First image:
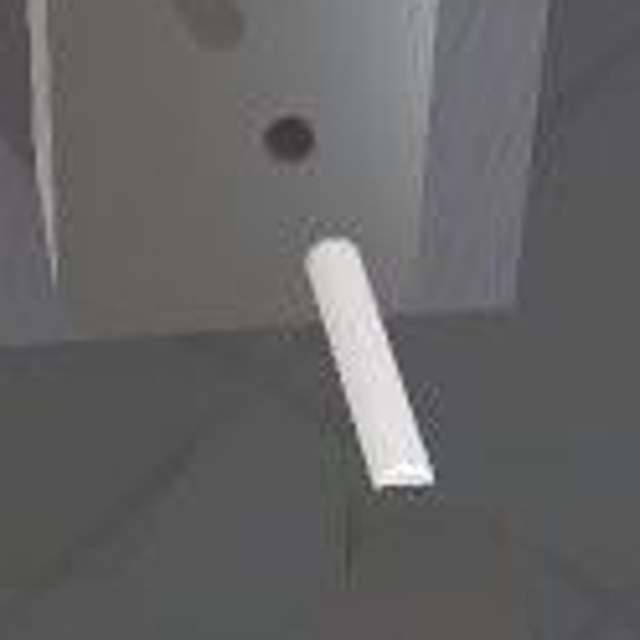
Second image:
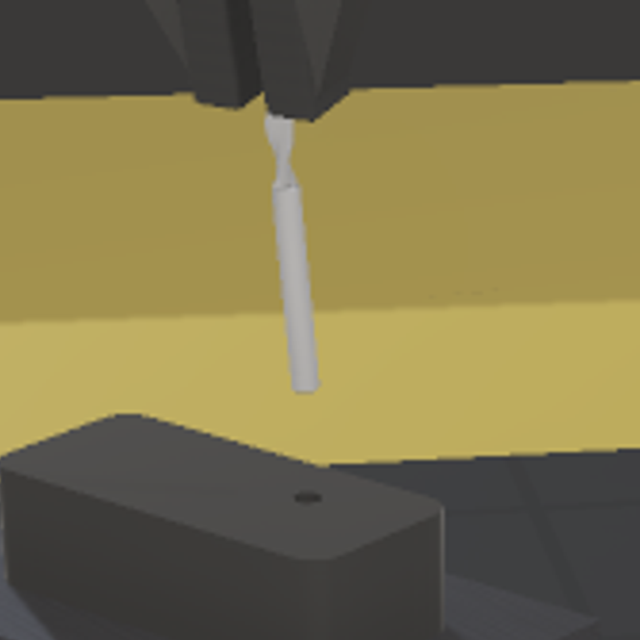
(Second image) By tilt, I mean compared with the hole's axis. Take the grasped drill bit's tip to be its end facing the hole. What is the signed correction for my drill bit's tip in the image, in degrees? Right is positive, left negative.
-3.9°
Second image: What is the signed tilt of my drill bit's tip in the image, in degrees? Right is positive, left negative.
3.9°
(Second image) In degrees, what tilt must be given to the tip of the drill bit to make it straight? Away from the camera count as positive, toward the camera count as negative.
+2.6°
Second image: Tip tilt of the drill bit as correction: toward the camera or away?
As correction, the tip should be tilted 2.6° away from the camera.
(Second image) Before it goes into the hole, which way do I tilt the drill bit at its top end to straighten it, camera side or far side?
Camera side
